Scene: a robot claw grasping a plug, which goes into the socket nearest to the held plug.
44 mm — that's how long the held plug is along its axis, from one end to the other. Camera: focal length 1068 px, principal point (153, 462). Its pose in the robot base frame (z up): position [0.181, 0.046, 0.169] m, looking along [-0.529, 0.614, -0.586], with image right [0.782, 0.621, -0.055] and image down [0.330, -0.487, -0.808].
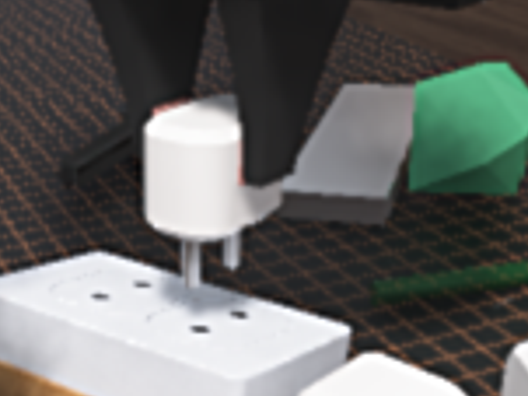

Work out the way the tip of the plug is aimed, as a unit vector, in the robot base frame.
[-0.01, -0.08, -1.00]
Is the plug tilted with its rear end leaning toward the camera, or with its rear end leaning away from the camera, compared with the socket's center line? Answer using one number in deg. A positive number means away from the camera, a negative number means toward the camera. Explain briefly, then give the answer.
If it were straight, the plug would be seen about 74° from end-on
It's seen about 67° from end-on
Its rear end leans 74 - 67 = 7° toward the camera, so its tip points away from the camera
Answer: -7
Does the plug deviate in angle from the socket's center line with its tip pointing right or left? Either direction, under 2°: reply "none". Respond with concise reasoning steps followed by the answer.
Tip at (212, 275)
30 mm back along its center line: (215, 167)
If it were straight, that would be at (223, 164)
The difference has a component of 7.5 px left
At about 3.83 px/mm, that's 7.5 / 3.83 = 2.0 mm
Its rear end leans asin(2.0 / 30) = 4° that way, so its tip points right
Answer: right
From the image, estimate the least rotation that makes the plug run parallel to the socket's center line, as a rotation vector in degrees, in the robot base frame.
[-8, -1, 0]
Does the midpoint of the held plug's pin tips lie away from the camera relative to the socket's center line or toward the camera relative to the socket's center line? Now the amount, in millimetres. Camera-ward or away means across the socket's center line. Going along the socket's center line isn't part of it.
Hard to tell from this view: somewhere between 3.0 mm toward and 10.0 mm away. I'd look again from closer, or from another side.
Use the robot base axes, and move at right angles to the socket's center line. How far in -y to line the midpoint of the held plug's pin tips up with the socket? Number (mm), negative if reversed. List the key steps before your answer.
Move right ≈ 3.6 mm, along [0.83, 0.54, -0.12]
Move away from the camera ≈ -1.3 mm, along [-0.55, 0.82, -0.18]
y: 3.6 × 0.54 + -1.3 × 0.82 = 0.9 mm
Answer: -0.9
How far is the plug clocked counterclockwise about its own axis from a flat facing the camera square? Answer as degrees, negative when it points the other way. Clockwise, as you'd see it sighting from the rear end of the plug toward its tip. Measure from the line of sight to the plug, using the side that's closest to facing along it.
-35
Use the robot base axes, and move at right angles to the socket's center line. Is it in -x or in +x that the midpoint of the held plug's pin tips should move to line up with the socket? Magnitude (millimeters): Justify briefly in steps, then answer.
Move right ≈ 3.6 mm, along [0.83, 0.54, -0.12]
Move away from the camera ≈ -1.3 mm, along [-0.55, 0.82, -0.18]
x: 3.6 × 0.83 + -1.3 × -0.55 = 3.7 mm
Answer: +x, 3.7 mm
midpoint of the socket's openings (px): (220, 322)
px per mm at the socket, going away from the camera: 1.2
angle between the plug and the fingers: 0°
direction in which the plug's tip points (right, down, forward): [0.00, 0.84, 0.54]
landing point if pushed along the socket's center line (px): (207, 319)
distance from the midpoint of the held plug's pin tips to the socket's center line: 3.8 mm
